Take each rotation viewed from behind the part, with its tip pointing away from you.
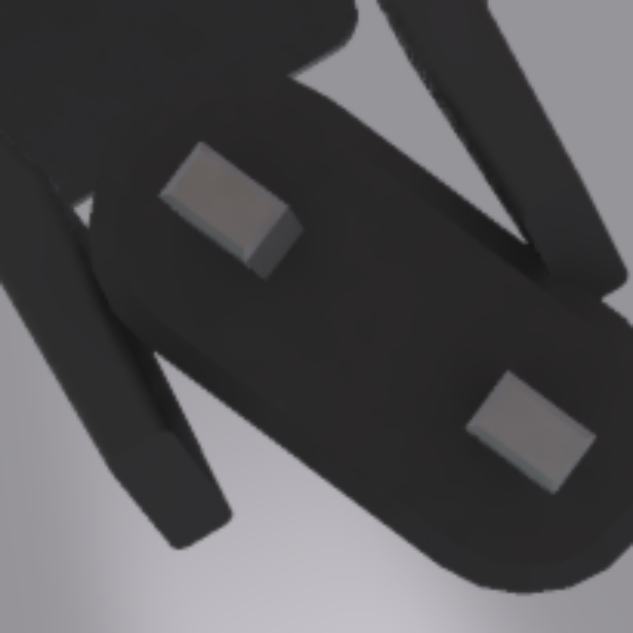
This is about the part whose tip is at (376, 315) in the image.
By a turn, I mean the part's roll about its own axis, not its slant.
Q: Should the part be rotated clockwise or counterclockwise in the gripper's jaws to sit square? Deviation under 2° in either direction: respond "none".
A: Counterclockwise
